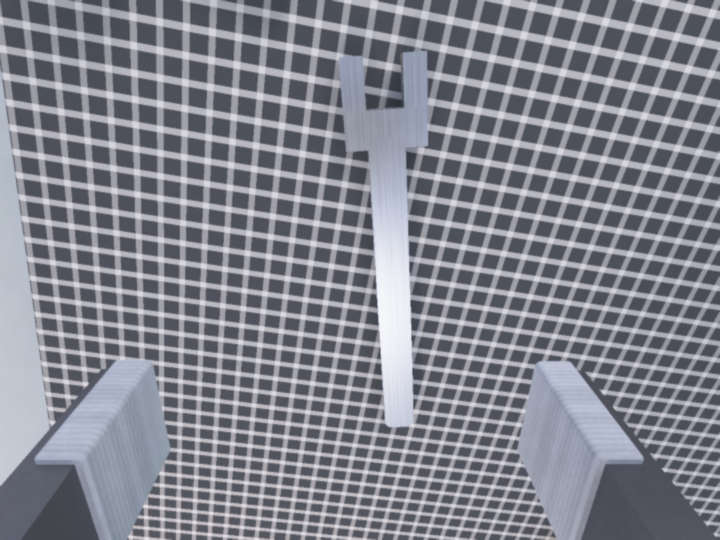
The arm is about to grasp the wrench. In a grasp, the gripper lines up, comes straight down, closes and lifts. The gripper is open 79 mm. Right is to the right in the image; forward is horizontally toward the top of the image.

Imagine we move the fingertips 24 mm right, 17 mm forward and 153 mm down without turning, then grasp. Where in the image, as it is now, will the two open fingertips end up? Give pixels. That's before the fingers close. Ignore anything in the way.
(319, 179) and (470, 181)

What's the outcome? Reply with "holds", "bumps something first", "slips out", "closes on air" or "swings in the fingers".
holds
